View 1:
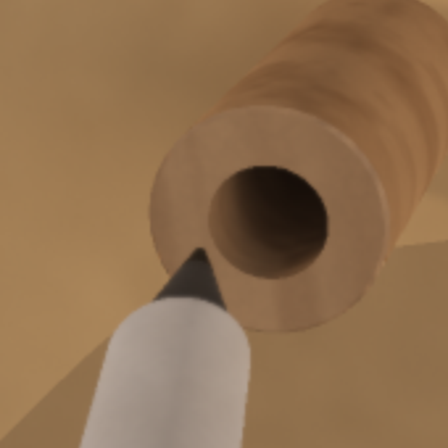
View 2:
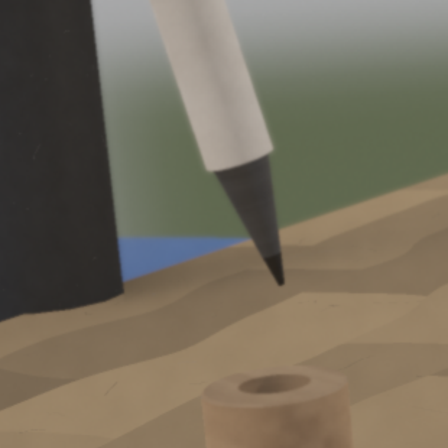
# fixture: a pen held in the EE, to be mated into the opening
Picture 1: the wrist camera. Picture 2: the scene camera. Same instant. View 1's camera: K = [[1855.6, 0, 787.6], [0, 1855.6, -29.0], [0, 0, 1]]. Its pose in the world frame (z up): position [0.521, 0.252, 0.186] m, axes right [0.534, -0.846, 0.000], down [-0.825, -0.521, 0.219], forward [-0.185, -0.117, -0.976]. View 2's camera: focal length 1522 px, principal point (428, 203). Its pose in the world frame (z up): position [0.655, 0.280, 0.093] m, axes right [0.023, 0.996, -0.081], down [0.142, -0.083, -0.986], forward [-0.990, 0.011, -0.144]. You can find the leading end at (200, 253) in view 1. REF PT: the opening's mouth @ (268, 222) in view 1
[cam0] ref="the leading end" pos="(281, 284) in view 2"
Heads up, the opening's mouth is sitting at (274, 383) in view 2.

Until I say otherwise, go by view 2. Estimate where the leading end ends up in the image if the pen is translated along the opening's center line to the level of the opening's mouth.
(291, 385)
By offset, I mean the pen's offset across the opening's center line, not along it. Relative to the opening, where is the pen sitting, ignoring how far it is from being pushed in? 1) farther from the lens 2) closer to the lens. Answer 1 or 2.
2
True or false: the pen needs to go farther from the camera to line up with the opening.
True
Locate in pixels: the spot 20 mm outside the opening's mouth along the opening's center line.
(260, 240)
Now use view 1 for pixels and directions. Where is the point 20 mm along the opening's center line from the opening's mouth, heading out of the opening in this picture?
(193, 319)
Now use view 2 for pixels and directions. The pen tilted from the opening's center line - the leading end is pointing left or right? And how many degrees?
Right, 12 degrees
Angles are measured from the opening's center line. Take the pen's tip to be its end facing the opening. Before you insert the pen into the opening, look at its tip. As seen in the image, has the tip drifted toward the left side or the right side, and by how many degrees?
The right side, 12 degrees
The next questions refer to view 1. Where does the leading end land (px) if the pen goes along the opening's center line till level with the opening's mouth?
(252, 191)
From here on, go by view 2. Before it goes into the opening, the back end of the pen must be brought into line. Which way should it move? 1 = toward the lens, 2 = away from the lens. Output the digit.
2
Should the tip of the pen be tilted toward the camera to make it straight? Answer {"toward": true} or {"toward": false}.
{"toward": true}
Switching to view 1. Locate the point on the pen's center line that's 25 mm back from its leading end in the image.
(169, 410)
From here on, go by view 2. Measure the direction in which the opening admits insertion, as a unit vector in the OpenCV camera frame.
[0.08, 0.99, 0.14]
